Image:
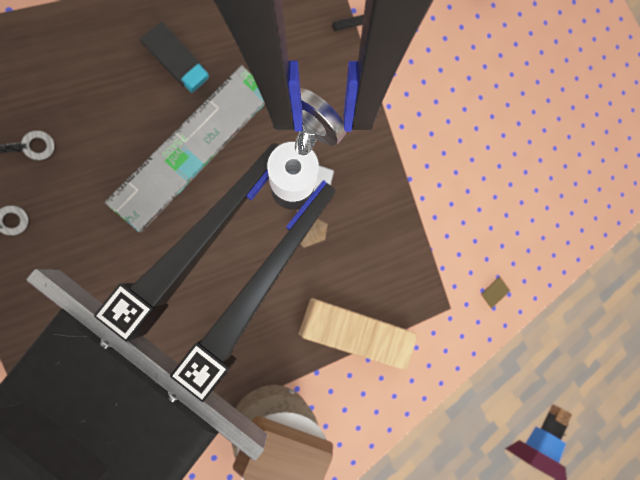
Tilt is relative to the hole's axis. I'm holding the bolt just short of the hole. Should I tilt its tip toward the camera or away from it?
Toward the camera.
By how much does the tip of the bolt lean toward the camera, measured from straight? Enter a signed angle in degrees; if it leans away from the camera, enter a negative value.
-3°
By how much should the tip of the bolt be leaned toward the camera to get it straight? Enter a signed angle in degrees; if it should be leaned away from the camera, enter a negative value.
3°
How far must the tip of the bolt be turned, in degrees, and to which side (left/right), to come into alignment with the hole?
5 degrees, right
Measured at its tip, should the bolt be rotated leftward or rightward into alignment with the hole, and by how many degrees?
Rightward, 5°
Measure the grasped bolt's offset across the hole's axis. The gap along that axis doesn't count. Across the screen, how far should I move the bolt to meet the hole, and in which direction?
3 mm to the left
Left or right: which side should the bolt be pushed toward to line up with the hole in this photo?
left
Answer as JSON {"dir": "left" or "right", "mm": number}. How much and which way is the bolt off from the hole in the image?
{"dir": "right", "mm": 3}
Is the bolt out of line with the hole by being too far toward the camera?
No
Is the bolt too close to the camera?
No.
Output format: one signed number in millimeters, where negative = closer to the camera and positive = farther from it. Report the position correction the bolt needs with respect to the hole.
-1
